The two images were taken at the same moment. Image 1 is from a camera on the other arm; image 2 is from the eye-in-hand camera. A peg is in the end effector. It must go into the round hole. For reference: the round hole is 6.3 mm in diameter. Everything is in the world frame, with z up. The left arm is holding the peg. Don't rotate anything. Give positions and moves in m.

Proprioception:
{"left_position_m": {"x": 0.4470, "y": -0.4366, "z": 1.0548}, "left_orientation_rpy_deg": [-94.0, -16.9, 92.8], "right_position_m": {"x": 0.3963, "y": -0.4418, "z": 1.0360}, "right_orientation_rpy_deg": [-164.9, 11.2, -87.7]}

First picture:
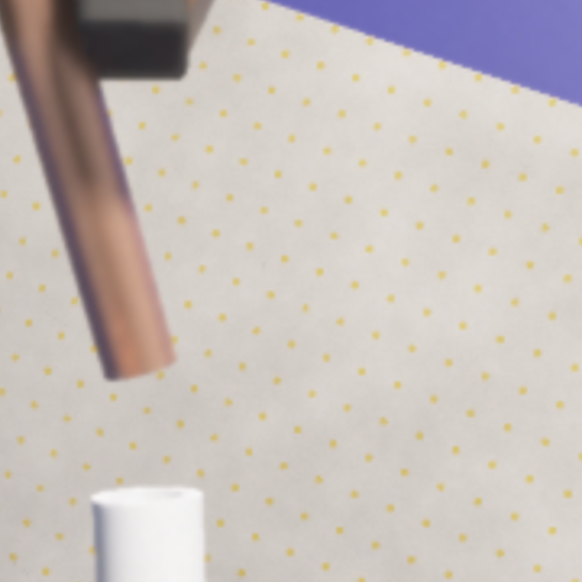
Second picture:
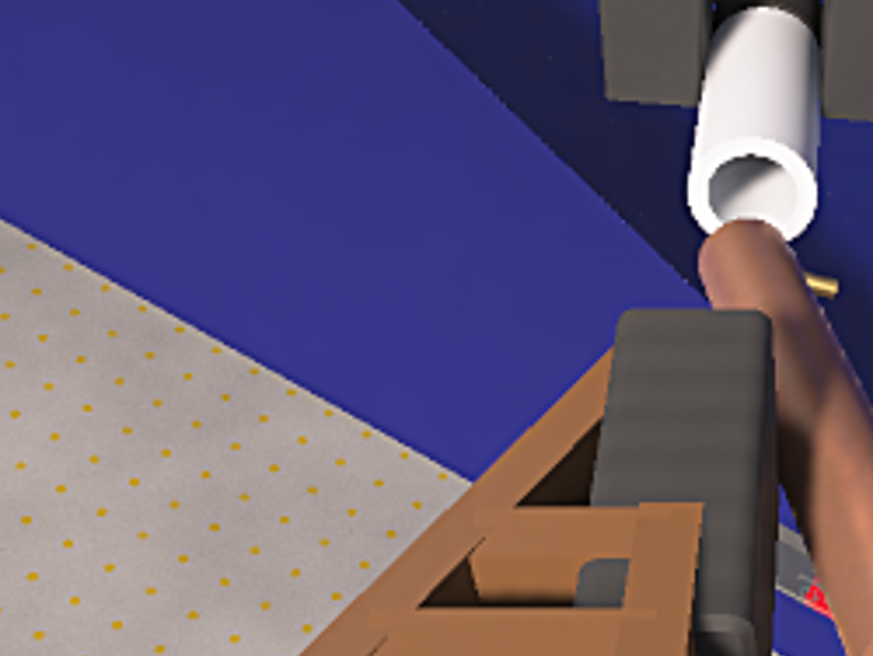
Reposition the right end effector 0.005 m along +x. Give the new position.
{"x": 0.4013, "y": -0.4418, "z": 1.0360}
